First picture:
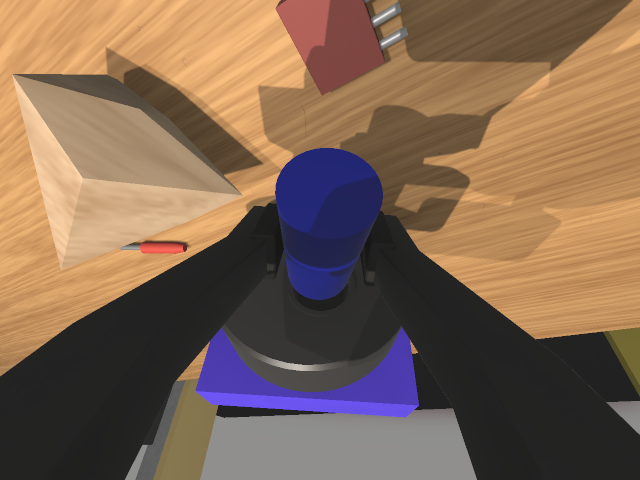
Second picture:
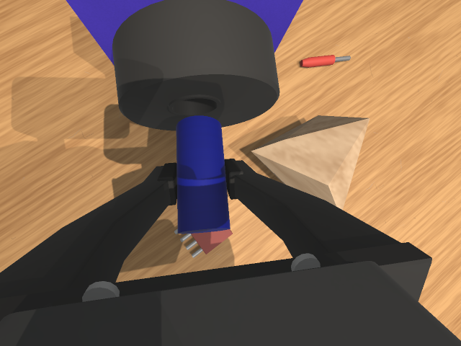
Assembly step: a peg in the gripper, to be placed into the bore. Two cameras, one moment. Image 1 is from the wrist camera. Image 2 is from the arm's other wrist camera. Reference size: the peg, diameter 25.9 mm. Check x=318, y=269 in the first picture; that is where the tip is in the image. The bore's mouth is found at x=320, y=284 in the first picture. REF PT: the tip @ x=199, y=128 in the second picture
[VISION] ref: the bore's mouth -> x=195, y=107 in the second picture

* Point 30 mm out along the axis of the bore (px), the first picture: x=320, y=241
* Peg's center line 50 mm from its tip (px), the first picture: x=327, y=206
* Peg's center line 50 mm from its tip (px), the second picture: x=203, y=215
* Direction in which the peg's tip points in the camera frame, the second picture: [-0.09, -0.95, 0.31]
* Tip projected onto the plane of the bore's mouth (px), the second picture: x=196, y=107
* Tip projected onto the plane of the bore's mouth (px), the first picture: x=319, y=284
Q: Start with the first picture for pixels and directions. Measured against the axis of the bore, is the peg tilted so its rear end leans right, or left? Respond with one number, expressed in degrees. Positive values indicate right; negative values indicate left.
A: +3
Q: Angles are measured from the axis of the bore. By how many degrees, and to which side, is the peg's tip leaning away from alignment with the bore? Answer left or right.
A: 3 degrees, left
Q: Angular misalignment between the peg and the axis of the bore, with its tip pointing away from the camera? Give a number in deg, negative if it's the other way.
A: +15
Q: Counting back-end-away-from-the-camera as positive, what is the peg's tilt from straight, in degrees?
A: -15 degrees
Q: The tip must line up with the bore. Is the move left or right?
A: Right
